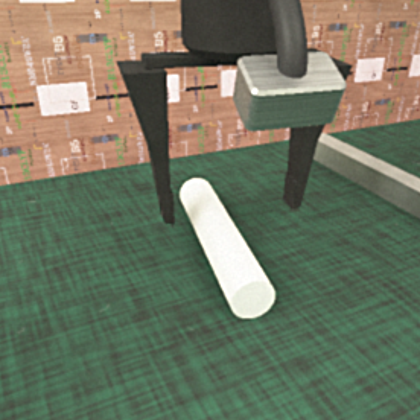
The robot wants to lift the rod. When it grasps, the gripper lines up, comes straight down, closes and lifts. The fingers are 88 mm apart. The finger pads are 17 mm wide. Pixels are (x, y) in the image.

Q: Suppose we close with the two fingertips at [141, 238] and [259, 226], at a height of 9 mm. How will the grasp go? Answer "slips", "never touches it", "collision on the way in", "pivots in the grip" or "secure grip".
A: secure grip
